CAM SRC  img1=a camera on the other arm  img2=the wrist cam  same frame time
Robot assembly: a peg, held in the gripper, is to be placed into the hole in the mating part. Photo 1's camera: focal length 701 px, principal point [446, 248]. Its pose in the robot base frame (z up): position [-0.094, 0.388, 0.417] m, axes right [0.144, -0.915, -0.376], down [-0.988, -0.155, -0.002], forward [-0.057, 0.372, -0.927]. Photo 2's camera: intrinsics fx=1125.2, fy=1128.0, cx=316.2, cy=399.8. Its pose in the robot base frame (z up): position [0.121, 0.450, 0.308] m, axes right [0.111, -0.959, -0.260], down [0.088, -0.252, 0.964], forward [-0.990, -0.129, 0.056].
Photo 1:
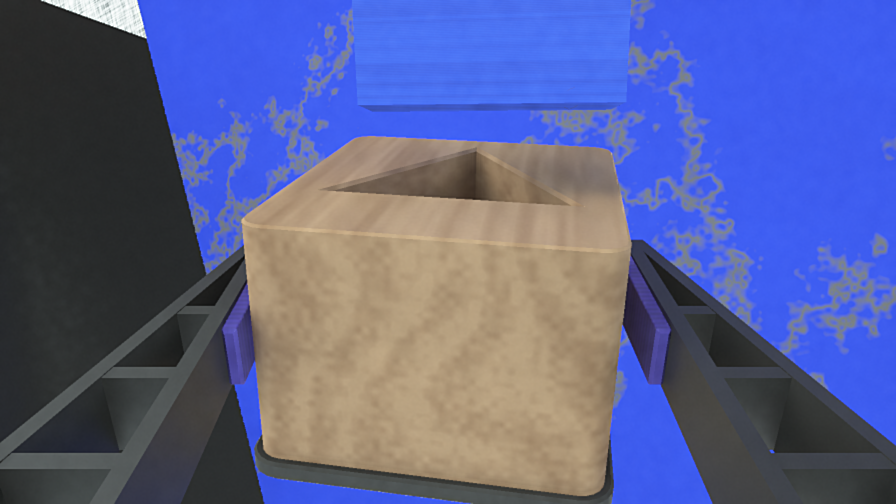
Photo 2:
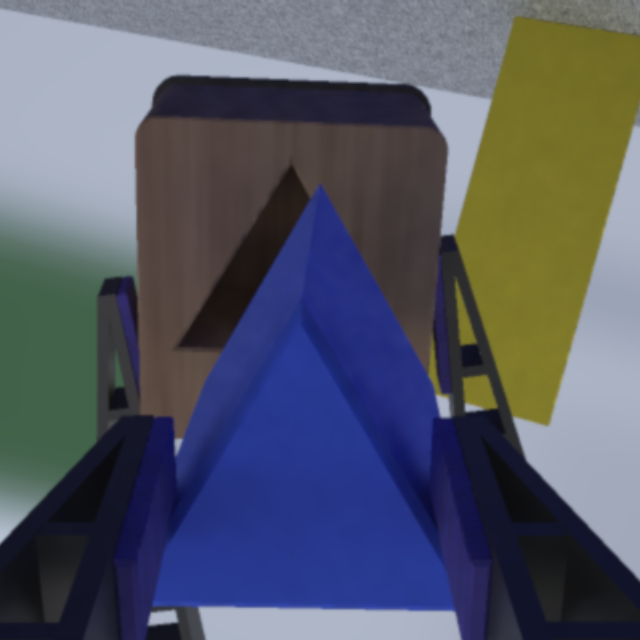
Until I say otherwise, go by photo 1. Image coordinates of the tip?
[493, 105]

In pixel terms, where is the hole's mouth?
[458, 177]

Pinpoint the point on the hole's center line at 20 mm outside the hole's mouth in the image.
[461, 60]

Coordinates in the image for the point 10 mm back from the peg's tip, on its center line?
[493, 43]

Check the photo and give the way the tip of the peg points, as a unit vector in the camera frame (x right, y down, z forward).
[0.02, 0.96, 0.28]

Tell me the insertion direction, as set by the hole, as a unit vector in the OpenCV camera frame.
[-0.01, 0.93, 0.36]

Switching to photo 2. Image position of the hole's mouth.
[287, 291]

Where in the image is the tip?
[319, 317]

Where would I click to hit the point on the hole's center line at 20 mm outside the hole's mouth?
[286, 328]

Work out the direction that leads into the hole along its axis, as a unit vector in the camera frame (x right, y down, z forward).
[-0.02, -0.40, 0.92]

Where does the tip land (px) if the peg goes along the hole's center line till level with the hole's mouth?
[318, 293]

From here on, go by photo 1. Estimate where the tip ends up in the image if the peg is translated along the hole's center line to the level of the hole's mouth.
[491, 180]

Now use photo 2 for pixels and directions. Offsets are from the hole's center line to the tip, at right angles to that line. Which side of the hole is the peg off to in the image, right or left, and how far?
Right, 6 mm

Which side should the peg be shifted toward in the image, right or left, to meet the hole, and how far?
Left, 6 mm

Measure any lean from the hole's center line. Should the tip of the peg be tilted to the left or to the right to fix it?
The tip should be tilted to the left.

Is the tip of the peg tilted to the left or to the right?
The tip is tilted to the right.

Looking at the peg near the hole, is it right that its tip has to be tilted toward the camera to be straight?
Yes

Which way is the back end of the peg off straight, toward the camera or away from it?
Toward the camera, by 4.5°.

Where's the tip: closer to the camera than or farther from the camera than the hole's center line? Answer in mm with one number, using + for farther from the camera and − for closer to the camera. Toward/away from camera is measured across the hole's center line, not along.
+1

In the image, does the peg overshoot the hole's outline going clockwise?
No.

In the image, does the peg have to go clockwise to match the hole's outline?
Yes.

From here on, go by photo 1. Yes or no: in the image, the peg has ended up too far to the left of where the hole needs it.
No

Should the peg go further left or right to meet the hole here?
left
